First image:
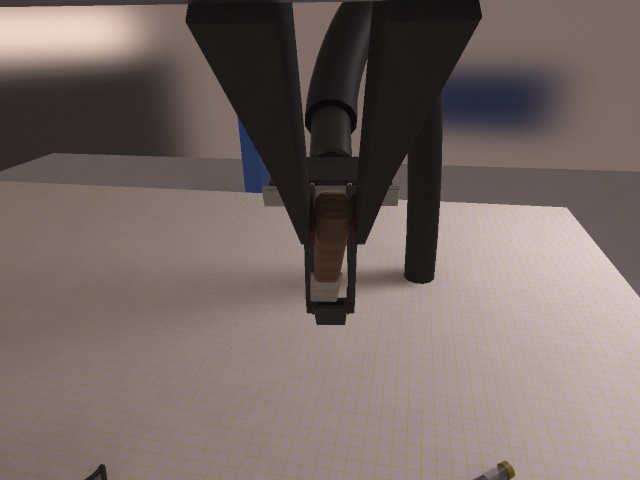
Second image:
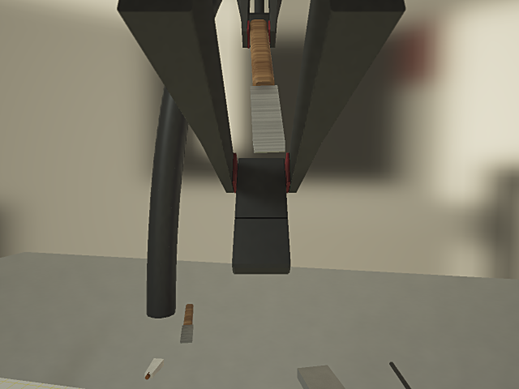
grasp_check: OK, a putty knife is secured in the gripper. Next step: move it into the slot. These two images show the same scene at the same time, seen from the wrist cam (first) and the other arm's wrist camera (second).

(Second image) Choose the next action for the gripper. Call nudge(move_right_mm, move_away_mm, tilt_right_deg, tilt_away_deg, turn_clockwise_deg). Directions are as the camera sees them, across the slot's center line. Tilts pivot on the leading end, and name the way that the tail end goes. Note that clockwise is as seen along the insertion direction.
nudge(-4.7, -1.3, 3, 0, 0)
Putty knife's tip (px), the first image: (323, 301)
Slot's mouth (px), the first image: (330, 302)
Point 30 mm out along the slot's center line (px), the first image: (330, 291)
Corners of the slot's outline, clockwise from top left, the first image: (316, 300), (343, 300), (343, 304), (316, 304)
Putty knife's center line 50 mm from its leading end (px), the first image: (325, 280)
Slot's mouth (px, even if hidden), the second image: (261, 163)
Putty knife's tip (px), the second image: (269, 151)
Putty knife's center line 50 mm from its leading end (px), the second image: (264, 98)
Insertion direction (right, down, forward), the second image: [0.00, 0.77, -0.64]
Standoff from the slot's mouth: 9.9 mm
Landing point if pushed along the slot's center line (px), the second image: (270, 164)
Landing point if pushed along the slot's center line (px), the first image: (323, 304)
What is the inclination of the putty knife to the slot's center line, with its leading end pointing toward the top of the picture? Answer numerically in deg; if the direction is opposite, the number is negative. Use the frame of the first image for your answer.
0
